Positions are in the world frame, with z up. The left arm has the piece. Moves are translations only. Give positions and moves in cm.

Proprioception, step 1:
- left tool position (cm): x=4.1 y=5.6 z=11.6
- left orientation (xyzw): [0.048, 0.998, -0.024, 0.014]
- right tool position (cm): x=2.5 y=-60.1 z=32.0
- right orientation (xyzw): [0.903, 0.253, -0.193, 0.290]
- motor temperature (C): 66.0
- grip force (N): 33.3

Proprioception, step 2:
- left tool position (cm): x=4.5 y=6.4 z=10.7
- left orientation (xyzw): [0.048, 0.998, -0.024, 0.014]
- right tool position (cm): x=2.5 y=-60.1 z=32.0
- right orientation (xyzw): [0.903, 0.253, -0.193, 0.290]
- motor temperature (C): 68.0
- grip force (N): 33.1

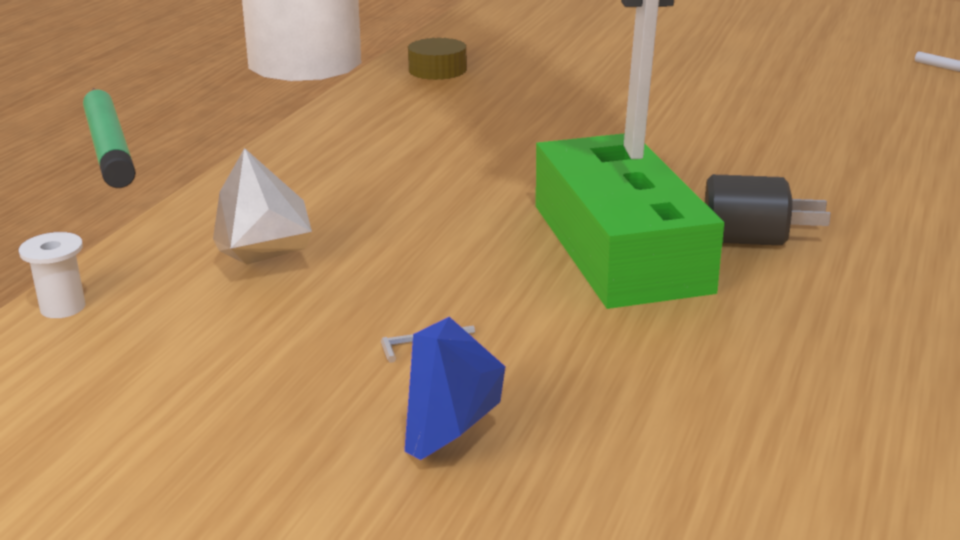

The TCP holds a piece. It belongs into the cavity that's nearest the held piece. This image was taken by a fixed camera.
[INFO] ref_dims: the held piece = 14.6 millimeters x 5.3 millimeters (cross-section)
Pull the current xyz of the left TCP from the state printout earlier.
x=4.5 y=6.4 z=10.7
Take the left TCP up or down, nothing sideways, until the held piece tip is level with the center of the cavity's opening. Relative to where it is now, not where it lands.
x=0.0 y=0.0 z=-1.4
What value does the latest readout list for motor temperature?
68.0 C
